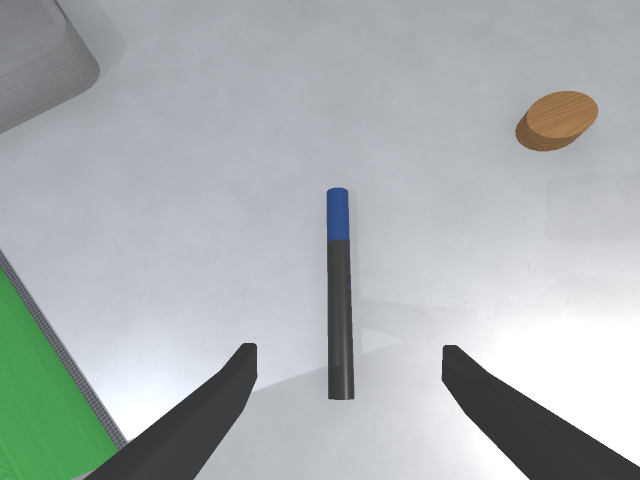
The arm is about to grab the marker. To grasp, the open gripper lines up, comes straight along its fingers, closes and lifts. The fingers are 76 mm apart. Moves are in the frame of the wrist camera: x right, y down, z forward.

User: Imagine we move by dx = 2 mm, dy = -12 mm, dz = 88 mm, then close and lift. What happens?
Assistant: It's held firmly, and lifts cleanly.

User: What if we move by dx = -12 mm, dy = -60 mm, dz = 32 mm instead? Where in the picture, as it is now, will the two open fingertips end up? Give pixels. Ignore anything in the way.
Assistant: [244, 221] and [395, 222]

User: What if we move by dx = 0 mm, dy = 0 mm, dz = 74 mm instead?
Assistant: [278, 320] and [400, 321]

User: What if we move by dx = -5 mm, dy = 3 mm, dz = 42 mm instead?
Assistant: [262, 341] and [406, 342]

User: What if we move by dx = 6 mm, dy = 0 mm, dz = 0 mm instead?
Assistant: [271, 361] and [456, 363]
